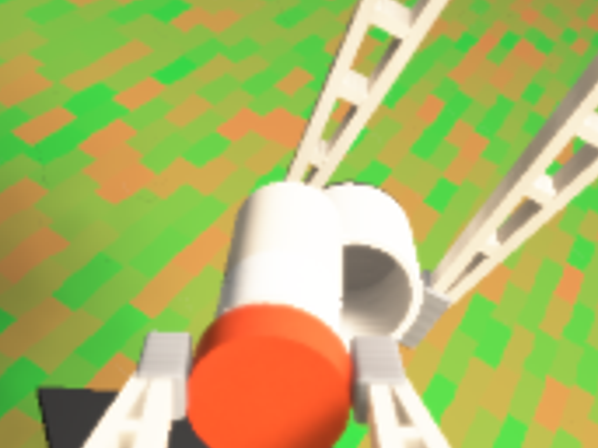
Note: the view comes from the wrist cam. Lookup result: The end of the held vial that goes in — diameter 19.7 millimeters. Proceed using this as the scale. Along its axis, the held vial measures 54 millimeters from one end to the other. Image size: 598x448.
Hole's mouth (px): [353, 296]
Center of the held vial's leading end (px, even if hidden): [288, 228]
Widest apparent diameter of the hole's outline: 117 px
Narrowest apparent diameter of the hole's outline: 102 px
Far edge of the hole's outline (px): [354, 346]
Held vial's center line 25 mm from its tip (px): [279, 299]
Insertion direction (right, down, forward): [0.05, -0.48, 0.88]
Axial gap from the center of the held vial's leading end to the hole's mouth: 7.7 mm
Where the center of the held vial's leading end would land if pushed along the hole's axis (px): [288, 211]
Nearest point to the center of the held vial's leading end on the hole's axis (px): [355, 316]

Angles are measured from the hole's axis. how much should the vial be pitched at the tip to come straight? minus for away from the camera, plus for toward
-3°

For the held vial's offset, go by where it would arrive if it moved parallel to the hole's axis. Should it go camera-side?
No.

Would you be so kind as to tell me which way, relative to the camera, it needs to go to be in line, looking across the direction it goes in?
Away from the camera

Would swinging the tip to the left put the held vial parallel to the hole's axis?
Yes
